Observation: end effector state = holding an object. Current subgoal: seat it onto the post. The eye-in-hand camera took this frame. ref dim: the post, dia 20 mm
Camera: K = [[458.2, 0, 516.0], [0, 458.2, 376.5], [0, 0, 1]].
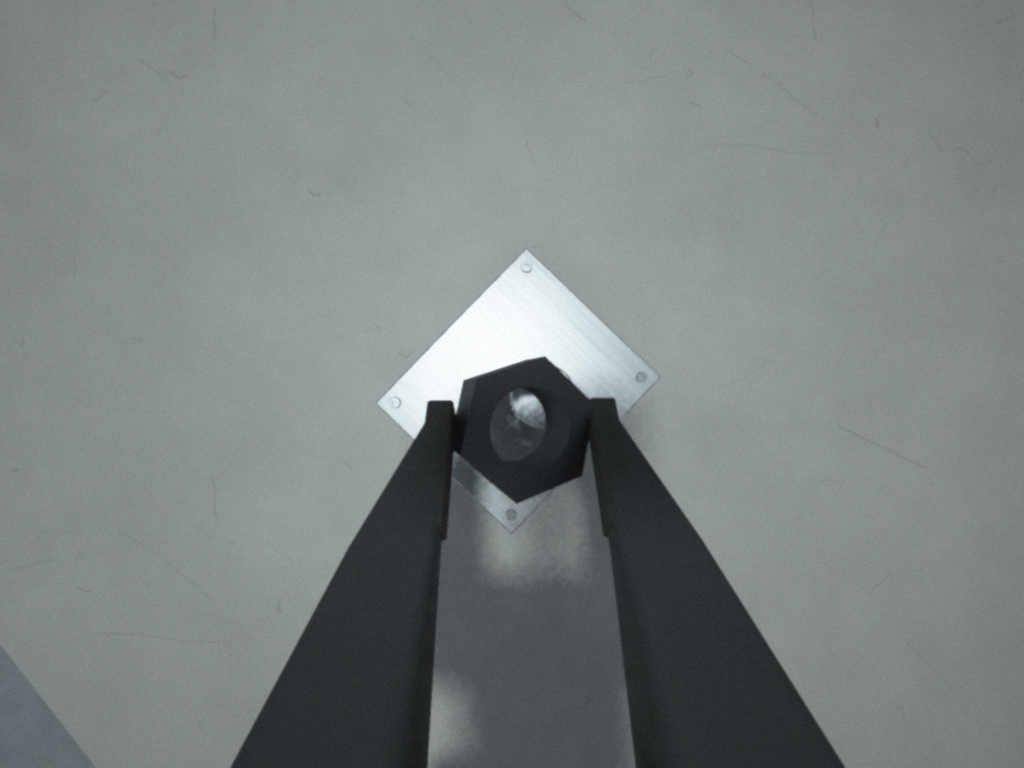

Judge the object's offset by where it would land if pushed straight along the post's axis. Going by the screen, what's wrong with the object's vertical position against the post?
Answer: It's low
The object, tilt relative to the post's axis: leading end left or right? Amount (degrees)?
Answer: left, 17°
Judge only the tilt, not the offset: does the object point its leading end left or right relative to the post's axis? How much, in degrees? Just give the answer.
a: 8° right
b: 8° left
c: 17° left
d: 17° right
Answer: c
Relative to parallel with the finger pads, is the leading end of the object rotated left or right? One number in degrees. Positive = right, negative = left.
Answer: -17
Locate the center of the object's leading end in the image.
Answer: (511, 423)
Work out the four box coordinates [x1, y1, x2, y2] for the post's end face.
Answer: [512, 365, 573, 426]
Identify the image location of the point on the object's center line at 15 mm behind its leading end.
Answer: (528, 428)
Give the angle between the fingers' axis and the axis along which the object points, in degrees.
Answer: 52°
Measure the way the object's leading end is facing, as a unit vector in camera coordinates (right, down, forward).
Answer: [-0.30, 0.02, 0.95]
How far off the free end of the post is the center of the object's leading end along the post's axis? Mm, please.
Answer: Can't tell exactly from nearly end-on: roughly 0 to 10 mm. A look from the side would help.
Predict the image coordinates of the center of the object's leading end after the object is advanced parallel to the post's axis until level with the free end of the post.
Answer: (511, 422)
